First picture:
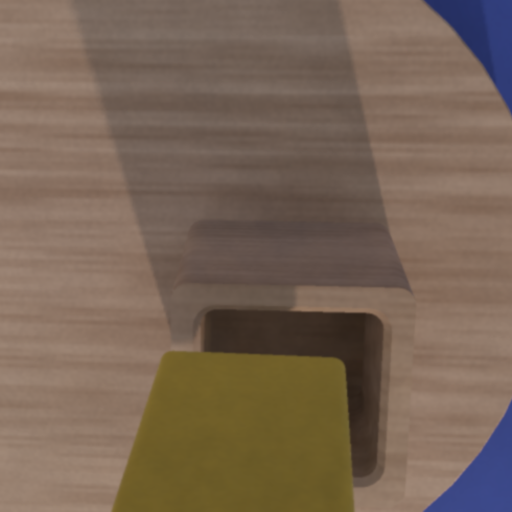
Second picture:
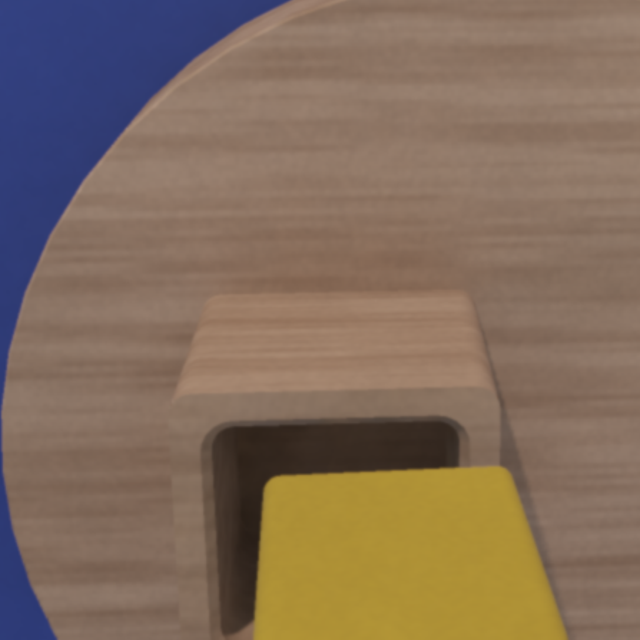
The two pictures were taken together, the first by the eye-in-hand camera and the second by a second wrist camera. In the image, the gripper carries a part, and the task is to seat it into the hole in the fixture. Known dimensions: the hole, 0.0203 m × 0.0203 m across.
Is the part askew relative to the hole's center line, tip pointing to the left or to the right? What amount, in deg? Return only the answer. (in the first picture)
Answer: right, 2°
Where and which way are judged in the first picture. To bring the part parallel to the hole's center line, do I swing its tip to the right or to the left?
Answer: left
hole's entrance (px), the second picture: (338, 540)
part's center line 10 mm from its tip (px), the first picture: (245, 484)
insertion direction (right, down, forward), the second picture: [-0.07, -0.27, 0.96]
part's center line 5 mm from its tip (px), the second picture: (394, 612)
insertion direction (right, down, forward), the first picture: [0.07, -0.27, 0.96]
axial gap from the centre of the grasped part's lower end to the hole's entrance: 7.5 mm
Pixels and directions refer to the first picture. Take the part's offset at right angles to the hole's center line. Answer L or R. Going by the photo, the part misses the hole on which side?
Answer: L
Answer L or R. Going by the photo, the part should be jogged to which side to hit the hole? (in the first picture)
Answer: R
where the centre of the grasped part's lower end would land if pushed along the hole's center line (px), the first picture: (252, 400)
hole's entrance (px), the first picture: (290, 398)
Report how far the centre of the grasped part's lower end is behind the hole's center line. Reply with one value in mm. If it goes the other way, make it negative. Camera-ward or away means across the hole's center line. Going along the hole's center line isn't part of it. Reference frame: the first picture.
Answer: 0.4
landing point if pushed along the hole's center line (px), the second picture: (388, 534)
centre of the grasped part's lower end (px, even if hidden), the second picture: (390, 580)
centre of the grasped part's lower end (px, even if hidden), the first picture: (251, 432)
